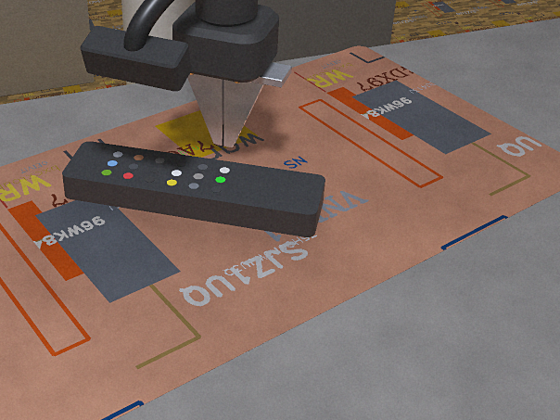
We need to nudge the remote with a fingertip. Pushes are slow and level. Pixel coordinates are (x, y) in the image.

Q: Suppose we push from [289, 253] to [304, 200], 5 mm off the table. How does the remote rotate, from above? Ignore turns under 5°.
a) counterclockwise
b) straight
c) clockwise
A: a
